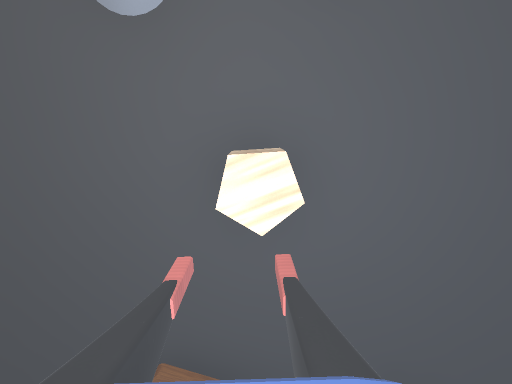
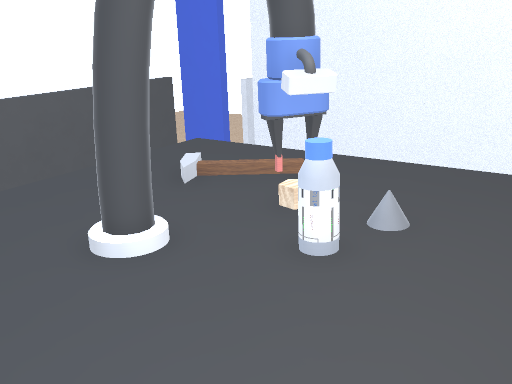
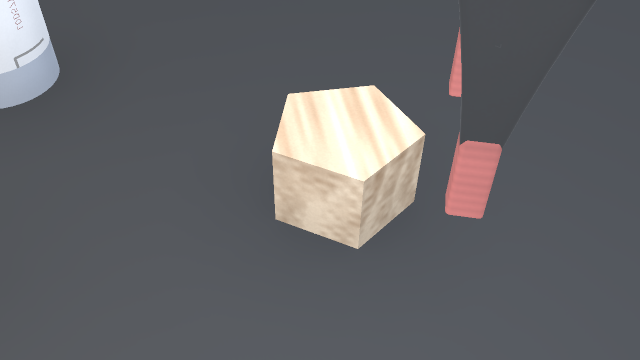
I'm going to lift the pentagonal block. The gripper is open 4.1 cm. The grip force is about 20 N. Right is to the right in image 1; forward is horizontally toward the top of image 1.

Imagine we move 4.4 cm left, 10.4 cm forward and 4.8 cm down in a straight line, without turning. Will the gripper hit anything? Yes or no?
Yes
